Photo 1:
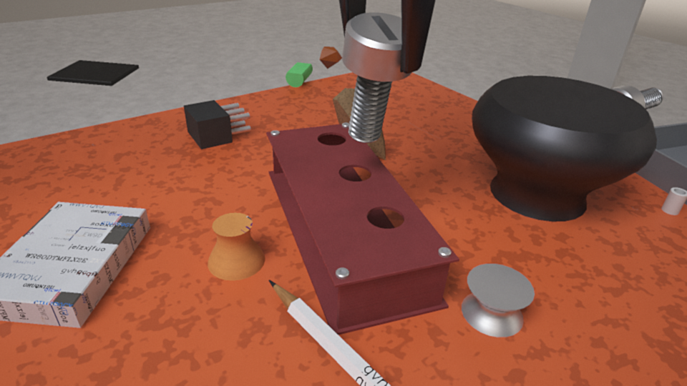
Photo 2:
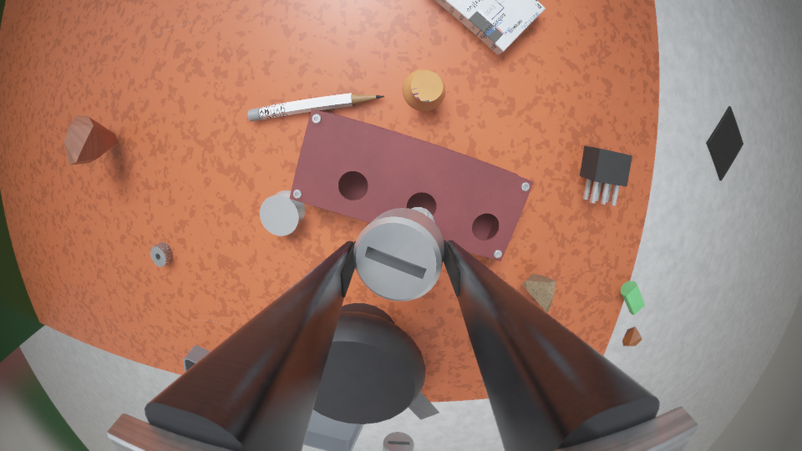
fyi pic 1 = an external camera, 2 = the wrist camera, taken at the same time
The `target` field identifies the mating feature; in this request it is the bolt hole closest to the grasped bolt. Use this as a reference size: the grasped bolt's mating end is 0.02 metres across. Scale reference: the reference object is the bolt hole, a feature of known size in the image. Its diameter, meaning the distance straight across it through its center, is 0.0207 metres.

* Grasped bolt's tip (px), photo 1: (364, 133)
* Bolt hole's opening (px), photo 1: (355, 172)
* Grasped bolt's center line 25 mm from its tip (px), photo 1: (371, 98)
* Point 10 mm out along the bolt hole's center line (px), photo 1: (356, 159)
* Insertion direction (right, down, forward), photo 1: [-0.04, 0.84, 0.55]
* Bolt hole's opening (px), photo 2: (421, 206)
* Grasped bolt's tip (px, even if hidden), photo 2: (418, 222)
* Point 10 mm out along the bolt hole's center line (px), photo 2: (422, 210)
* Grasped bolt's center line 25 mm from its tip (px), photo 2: (412, 234)
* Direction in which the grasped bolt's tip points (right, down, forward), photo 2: [0.19, -0.25, 0.95]
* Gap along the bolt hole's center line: 28 mm
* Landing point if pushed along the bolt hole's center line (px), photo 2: (416, 210)
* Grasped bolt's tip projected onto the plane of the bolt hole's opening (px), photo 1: (361, 174)
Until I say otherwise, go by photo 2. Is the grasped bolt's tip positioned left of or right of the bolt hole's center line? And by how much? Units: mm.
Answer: 4 mm left
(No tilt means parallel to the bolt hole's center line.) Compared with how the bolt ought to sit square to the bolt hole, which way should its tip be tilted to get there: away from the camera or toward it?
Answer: Toward it
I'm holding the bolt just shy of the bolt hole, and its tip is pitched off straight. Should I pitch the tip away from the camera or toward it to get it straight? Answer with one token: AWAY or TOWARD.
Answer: TOWARD
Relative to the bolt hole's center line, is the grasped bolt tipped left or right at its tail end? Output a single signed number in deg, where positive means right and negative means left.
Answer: -10.9
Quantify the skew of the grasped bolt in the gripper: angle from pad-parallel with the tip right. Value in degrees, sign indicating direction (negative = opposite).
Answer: 11.9
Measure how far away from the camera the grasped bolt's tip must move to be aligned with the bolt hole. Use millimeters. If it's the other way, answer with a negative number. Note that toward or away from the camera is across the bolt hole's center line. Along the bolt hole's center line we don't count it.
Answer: -1
